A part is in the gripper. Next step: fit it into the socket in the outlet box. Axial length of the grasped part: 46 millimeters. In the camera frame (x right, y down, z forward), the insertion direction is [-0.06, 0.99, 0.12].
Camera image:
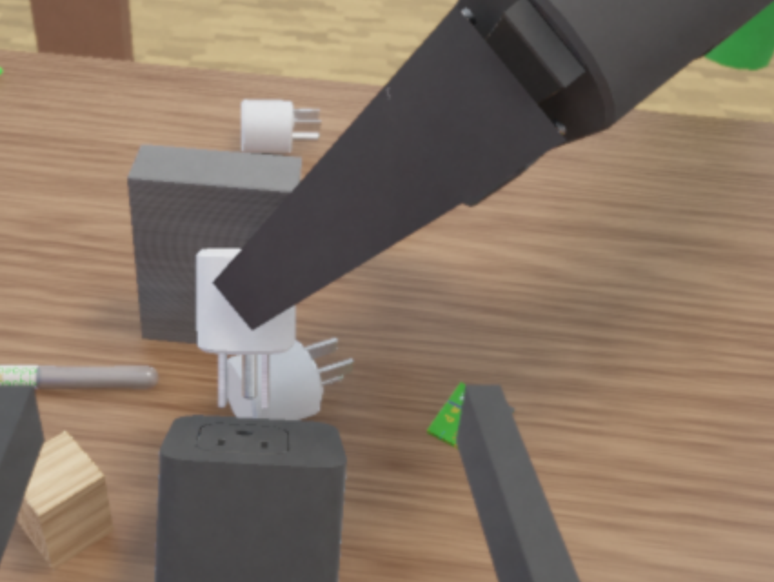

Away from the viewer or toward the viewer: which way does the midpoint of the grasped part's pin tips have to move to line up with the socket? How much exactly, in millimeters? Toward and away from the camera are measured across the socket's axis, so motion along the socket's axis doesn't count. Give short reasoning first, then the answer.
Tip at (246, 402), socket at (243, 437)
Gap along the axis ≈ 9.6 mm
Pushed straight in, it lands at (245, 432)
Its miss has a component of 5.3 px away from the viewer
Scale that way ≈ 0.94 px/mm
Offset = 5.3 / 0.94 = 5.6 mm
Answer: toward, 5.6 mm

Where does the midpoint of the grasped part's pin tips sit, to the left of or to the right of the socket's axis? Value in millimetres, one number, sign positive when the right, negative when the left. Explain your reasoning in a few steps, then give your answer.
Tip at (246, 402), socket at (243, 437)
Gap along the axis ≈ 9.6 mm
Pushed straight in, it lands at (245, 432)
Its miss has a component of 1.6 px to the right
Scale that way ≈ 3.31 px/mm
Offset = 1.6 / 3.31 = 0.5 mm
Answer: 0.5

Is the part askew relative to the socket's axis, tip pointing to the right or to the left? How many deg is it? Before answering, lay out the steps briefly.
Tip at (246, 402)
20 mm back along its center line: (246, 336)
If it were straight, that would be at (250, 337)
The difference has a component of 3.4 px to the left
At about 3.32 px/mm, that's 3.4 / 3.32 = 1.0 mm
Its tail end leans asin(1.0 / 20) = 3° that way, so its tip points to the right
Answer: right, 3°

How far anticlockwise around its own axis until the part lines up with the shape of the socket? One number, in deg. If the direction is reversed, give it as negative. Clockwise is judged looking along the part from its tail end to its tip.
6

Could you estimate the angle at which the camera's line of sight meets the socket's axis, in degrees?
73°

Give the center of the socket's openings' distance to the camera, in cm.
23.2 cm

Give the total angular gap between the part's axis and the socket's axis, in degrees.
3°
